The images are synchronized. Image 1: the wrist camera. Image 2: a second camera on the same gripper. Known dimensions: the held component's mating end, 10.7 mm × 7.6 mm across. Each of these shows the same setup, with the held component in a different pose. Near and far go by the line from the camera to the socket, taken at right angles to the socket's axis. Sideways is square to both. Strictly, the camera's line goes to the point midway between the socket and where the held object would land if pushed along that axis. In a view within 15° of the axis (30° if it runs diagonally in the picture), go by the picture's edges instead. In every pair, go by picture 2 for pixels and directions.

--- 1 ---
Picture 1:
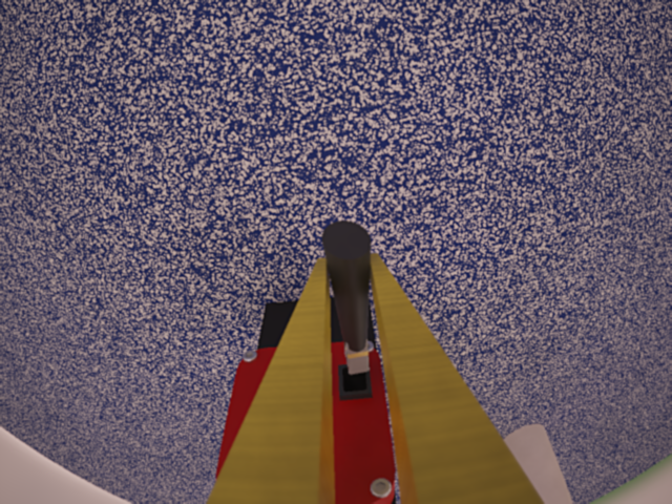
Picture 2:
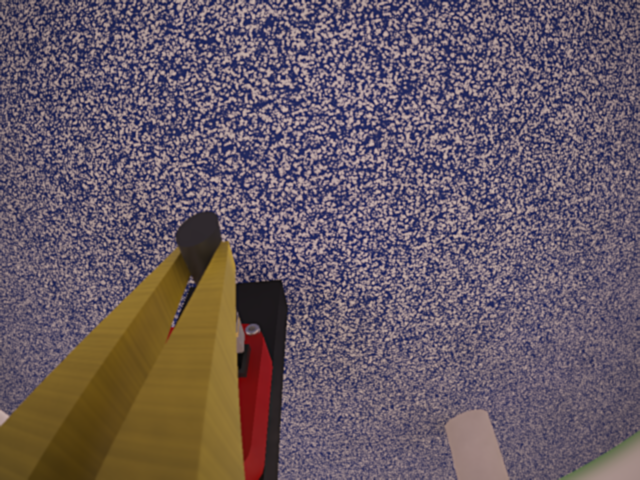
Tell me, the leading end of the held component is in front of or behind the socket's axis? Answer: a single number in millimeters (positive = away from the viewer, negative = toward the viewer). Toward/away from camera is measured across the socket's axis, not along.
3.8
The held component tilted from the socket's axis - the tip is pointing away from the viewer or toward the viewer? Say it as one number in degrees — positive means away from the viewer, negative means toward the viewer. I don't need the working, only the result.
-2
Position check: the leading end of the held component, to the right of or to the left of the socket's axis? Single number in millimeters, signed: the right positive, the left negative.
3.6
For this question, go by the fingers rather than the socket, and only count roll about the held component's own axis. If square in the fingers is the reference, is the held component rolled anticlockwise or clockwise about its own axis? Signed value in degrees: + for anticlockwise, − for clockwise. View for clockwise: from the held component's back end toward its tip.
7
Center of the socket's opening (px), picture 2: (232, 358)
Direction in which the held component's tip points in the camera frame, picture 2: [0.10, 0.85, 0.51]
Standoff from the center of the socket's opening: 3.2 mm

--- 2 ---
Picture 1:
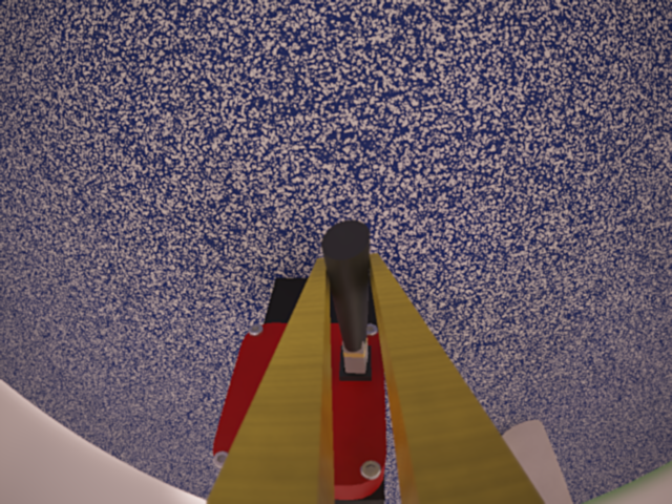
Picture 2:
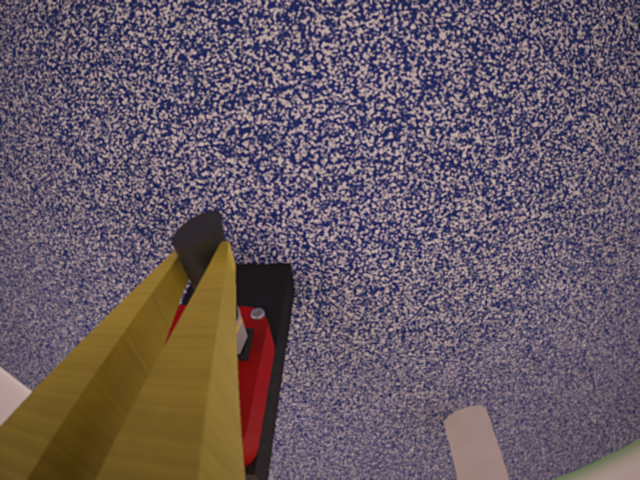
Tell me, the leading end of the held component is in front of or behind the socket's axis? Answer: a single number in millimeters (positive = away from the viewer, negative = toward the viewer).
-2.0
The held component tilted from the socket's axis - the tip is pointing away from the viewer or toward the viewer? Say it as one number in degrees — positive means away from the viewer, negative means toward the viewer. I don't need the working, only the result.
-6
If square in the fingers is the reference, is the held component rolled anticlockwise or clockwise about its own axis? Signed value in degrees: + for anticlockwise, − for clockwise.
-10
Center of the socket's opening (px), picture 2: (235, 341)
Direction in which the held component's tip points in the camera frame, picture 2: [0.10, 0.85, 0.51]
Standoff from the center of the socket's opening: 0.8 mm
